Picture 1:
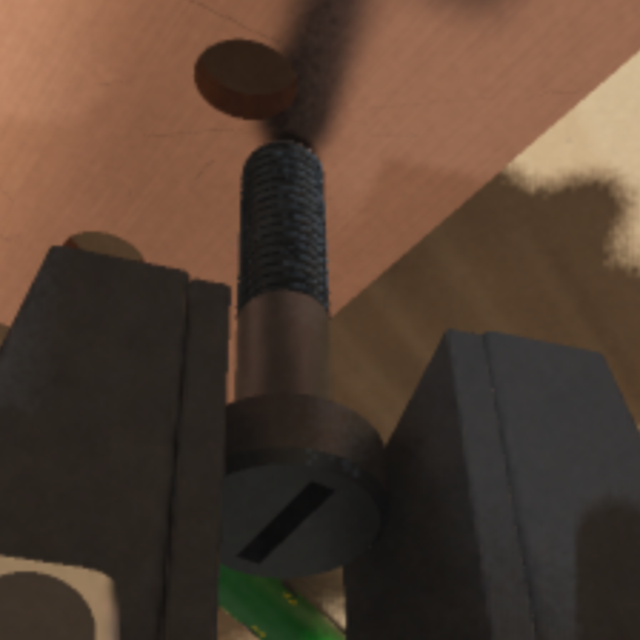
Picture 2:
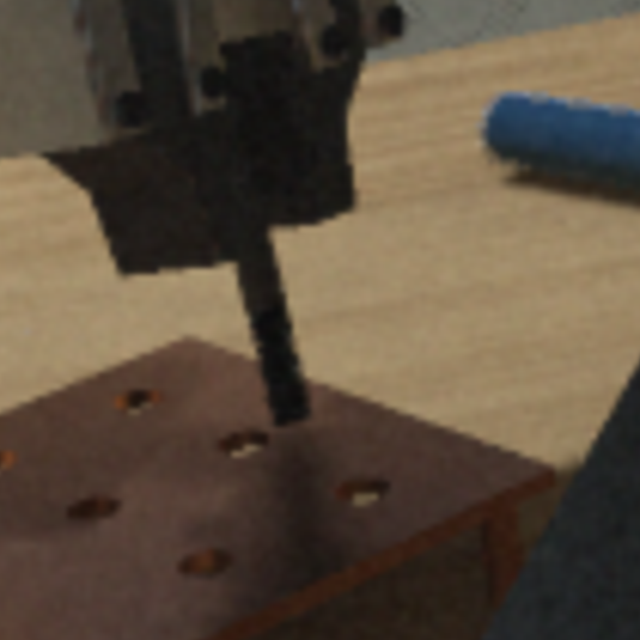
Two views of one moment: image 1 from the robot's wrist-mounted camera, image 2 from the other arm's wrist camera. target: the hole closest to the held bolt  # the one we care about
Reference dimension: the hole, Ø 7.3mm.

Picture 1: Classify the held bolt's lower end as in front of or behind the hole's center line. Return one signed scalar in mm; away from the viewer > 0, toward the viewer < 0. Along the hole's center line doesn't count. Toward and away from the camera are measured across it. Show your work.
Picture 1: tip at [282, 172], hole at [245, 80]
Picture 2: tip at [293, 419], hole at [243, 442]
Let g be the gap along the axis, d the offset away from picture 1's camera, and s the offset to the right in picture 1
s ≈ 3.9 mm
In picture 1 it looks 5.6 mm out along the axis: 0.68 g + 0.74 d - 0.03 s = 5.6
In picture 2 it looks 1.9 mm out along the axis: 0.92 g - 0.23 d + 0.33 s = 1.9
Solving: g = 2.1 mm, d = 5.8 mm
Answer: 5.8
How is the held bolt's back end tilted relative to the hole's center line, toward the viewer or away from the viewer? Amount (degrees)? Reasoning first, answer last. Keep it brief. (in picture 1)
If it were straight, the held bolt would be seen about 46° from end-on
It's seen about 37° from end-on
Its back end leans 46 - 37 = 9° toward the viewer, so its tip points away from the viewer
Answer: toward, 9°
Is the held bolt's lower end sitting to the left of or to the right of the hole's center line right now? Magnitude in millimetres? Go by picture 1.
right, 3.9 mm
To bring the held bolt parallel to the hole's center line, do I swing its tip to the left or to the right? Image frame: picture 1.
right
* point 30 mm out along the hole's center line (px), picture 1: [159, 455]
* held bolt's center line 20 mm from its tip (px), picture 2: [258, 275]
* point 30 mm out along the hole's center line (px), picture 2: [210, 232]
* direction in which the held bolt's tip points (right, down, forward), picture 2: [0.23, 0.96, 0.17]
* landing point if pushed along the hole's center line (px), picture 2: [295, 434]
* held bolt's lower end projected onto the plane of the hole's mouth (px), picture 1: [286, 151]
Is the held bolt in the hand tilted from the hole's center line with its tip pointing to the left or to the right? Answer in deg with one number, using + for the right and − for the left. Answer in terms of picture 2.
5
